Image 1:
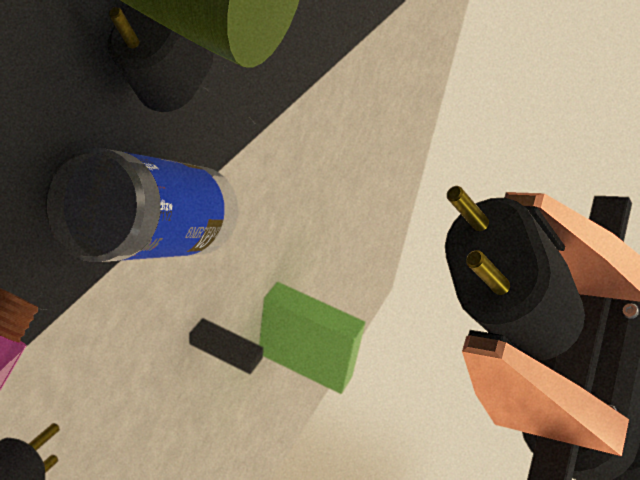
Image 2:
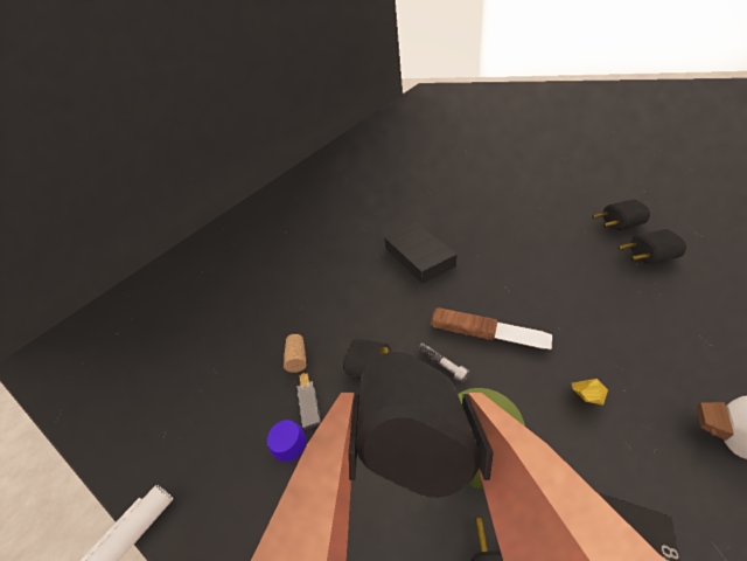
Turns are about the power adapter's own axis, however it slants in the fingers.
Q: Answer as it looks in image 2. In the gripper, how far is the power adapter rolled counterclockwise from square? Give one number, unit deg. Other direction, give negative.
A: -31
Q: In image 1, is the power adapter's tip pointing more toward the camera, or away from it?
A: toward
